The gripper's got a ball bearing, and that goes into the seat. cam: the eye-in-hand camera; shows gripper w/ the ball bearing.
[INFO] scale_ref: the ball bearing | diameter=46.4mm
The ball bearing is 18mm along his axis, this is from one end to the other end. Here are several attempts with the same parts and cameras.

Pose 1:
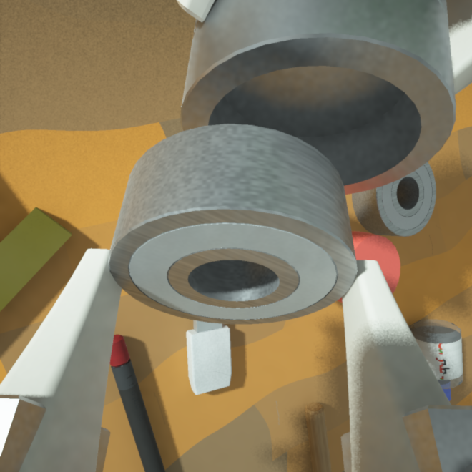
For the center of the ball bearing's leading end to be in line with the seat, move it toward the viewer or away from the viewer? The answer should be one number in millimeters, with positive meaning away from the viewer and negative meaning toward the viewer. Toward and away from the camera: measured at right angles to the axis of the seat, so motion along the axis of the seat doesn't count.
0.4
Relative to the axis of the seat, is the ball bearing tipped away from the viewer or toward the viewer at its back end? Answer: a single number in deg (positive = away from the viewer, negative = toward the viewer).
-16
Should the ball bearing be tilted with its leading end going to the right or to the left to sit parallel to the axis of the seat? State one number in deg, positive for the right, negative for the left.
4
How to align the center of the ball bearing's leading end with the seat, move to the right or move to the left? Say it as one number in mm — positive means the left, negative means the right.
-15.2
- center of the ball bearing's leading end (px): (236, 210)
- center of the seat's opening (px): (309, 143)
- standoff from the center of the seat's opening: 18.1 mm

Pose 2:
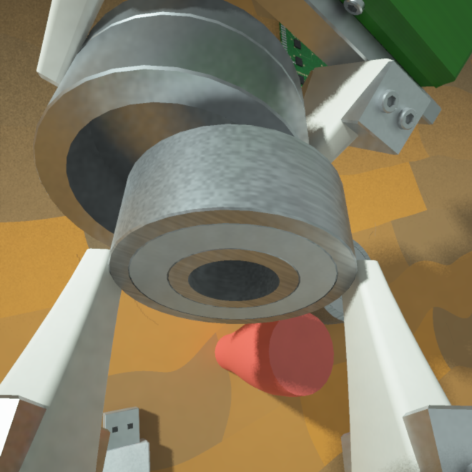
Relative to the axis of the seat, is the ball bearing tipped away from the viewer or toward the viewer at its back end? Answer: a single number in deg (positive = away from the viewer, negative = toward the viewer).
3
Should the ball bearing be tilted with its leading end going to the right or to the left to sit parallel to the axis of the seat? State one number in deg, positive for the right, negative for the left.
1
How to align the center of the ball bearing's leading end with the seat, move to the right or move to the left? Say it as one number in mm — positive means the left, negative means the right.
12.6
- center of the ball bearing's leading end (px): (236, 210)
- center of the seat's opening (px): (179, 197)
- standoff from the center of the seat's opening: 3.6 mm

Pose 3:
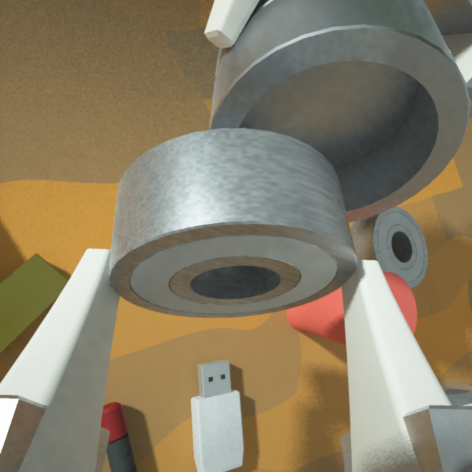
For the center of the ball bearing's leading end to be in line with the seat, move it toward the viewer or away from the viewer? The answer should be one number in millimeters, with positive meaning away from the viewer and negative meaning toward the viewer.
3.1
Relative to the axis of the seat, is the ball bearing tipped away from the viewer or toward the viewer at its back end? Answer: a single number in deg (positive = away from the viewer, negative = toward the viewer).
6
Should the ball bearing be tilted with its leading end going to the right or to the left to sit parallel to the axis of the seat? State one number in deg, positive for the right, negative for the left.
5
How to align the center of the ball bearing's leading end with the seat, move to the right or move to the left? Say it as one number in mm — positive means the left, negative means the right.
-23.5
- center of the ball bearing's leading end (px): (230, 208)
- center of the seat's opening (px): (331, 155)
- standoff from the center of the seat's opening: 17.0 mm

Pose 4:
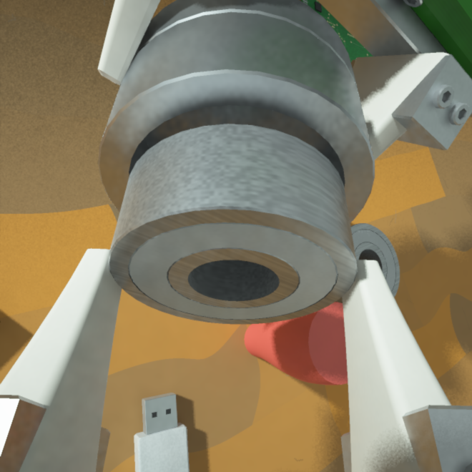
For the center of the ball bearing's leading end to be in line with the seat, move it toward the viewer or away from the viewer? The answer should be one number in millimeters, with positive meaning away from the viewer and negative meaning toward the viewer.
0.0
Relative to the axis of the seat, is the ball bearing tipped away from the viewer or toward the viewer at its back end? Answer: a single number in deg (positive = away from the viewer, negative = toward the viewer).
0
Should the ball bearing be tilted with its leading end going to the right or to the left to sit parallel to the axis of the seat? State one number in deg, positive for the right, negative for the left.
0
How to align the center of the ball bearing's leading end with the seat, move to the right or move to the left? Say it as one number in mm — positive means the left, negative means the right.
0.0
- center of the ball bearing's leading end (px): (236, 210)
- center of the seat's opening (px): (237, 195)
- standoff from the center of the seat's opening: 4.2 mm

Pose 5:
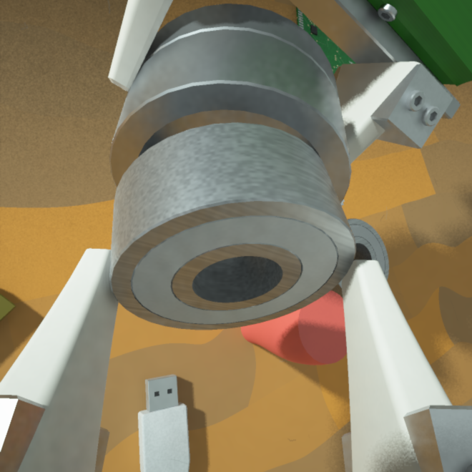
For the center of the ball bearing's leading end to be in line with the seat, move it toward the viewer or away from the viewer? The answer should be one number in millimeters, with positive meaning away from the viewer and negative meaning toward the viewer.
6.8
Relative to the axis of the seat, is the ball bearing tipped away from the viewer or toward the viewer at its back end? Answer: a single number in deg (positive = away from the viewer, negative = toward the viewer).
-3
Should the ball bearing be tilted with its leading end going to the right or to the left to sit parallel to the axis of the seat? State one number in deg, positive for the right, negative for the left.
10
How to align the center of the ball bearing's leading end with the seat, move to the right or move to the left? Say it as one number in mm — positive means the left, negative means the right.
-0.9
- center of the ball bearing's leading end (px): (226, 212)
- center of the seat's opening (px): (231, 188)
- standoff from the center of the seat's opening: 12.9 mm

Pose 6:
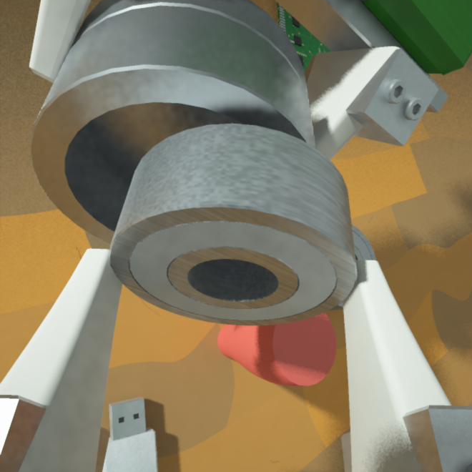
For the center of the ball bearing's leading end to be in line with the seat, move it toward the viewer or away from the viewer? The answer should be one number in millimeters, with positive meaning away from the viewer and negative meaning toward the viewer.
-0.2
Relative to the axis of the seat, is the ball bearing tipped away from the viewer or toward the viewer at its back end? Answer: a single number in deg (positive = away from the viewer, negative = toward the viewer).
0
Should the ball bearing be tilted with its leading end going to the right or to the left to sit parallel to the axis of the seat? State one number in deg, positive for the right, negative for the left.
-4
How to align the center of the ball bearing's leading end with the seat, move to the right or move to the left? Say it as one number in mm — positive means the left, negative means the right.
12.8
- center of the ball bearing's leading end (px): (240, 211)
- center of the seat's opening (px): (182, 195)
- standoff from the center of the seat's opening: 2.8 mm
